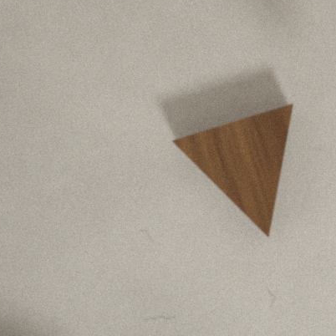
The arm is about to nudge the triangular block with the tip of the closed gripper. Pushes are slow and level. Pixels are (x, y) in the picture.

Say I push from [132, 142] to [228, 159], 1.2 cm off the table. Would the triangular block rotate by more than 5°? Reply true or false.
true
